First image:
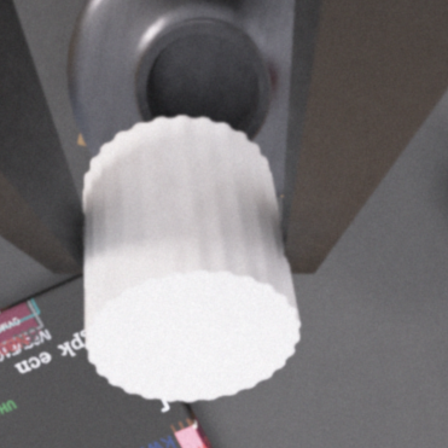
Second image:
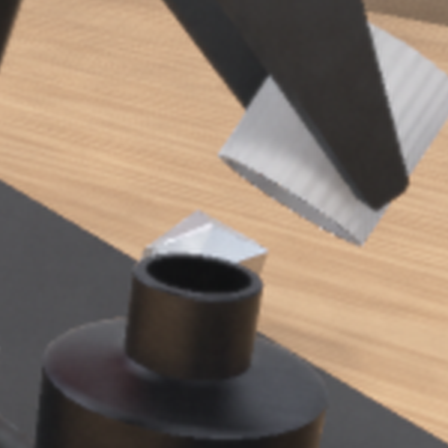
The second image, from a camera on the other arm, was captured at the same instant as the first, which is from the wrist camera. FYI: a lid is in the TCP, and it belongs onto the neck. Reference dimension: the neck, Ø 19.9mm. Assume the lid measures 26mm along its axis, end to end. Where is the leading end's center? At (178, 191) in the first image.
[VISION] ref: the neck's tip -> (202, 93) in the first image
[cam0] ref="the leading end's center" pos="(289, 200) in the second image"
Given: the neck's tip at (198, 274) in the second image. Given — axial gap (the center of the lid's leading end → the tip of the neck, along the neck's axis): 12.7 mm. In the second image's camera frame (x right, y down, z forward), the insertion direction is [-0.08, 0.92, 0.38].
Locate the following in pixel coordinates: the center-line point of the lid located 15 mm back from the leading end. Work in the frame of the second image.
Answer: (345, 115)

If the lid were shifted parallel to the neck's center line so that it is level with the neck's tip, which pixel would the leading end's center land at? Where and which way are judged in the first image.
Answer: (183, 173)

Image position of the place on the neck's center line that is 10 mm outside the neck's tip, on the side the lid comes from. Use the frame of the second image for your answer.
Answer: (207, 212)

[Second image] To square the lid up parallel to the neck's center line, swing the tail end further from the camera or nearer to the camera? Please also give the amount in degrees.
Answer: 22 degrees nearer

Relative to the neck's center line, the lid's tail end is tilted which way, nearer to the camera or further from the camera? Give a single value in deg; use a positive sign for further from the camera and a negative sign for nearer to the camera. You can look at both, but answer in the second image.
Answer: 22

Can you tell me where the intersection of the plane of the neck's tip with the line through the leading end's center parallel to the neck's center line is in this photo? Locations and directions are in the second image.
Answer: (276, 279)

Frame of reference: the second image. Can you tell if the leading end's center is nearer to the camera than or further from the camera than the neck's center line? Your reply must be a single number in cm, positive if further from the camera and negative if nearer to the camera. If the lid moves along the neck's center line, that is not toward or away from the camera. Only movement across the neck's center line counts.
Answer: 0.27

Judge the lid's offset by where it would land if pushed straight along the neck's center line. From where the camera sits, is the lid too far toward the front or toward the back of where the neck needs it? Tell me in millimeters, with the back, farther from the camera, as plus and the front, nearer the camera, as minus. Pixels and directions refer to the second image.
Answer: +2.7 mm

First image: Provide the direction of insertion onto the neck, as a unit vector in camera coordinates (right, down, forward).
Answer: [-0.02, -0.37, 0.93]

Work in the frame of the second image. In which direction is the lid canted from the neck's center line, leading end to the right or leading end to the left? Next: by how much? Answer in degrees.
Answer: 25 degrees left

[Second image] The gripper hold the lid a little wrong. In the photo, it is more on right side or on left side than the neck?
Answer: Right side

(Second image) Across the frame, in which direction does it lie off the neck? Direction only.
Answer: right

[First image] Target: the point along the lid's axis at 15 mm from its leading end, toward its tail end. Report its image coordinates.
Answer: (187, 274)

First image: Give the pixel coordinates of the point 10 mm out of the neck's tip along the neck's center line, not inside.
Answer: (200, 101)

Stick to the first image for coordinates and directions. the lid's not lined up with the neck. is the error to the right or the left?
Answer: to the left

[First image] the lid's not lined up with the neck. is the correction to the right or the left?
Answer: to the right

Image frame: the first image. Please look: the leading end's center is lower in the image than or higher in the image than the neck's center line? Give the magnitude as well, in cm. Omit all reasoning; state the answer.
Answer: 1.16 cm lower

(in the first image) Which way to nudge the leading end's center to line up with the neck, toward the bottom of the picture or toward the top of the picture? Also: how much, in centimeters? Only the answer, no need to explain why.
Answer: 1.16 cm up
